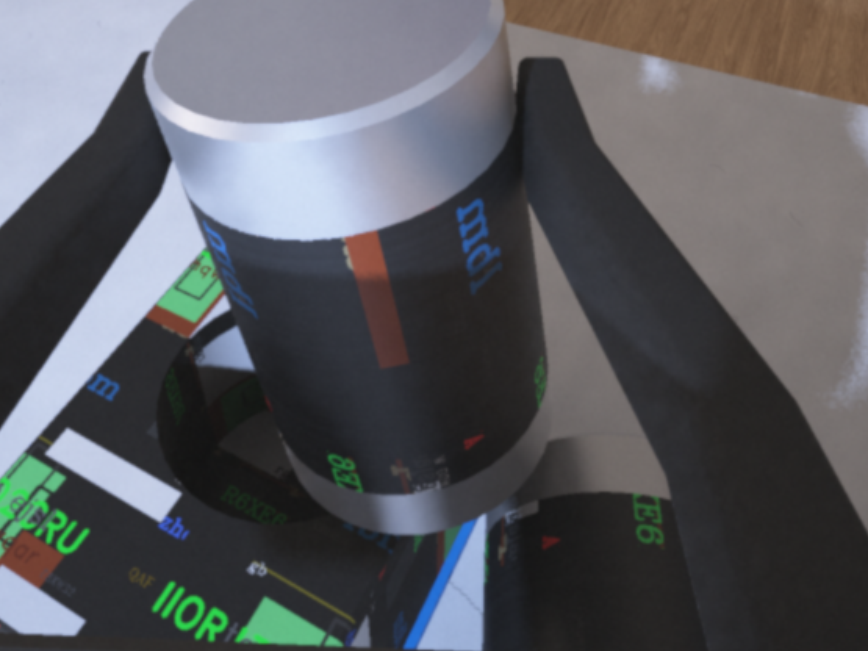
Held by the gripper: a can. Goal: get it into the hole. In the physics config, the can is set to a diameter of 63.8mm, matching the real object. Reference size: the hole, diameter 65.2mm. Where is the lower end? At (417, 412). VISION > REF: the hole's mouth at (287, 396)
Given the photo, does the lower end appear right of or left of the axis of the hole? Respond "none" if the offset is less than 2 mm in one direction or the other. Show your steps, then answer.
Lower end at (417, 412), hole at (287, 396)
Gap along the axis ≈ 5.4 mm
Pushed straight in, it lands at (417, 424)
Its miss has a component of 127.8 px right
Scale that way ≈ 4.07 px/mm
Offset = 127.8 / 4.07 = 31.4 mm
So: Right
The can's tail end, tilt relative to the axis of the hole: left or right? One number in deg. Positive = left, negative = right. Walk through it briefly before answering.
Lower end at (417, 412)
50 mm back along its center line: (380, 262)
If it were straight, that would be at (417, 275)
The difference has a component of 34.7 px left
At about 4.83 px/mm, that's 34.7 / 4.83 = 7.2 mm
Its tail end leans asin(7.2 / 50) = 8° that way, so its lower end points right
So: 8
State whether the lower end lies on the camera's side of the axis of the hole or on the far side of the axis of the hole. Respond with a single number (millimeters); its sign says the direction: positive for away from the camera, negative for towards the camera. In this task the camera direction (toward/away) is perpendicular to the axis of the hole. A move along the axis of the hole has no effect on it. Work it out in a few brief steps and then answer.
Lower end at (417, 412), hole at (287, 396)
Gap along the axis ≈ 5.4 mm
Pushed straight in, it lands at (417, 424)
Its miss has a component of 40.6 px towards the camera
Scale that way ≈ 3.62 px/mm
Offset = 40.6 / 3.62 = 11.2 mm
So: -11.2
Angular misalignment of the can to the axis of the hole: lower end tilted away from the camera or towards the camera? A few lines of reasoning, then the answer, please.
Lower end at (417, 412)
50 mm back along its center line: (380, 262)
If it were straight, that would be at (417, 275)
The difference has a component of 18.6 px away from the camera
At about 3.77 px/mm, that's 18.6 / 3.77 = 4.9 mm
Its tail end leans asin(4.9 / 50) = 6° that way, so its lower end points towards the camera
So: Towards
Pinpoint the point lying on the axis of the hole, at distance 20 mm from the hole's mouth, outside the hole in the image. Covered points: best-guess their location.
(279, 348)
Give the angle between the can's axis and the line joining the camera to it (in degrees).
38 deg
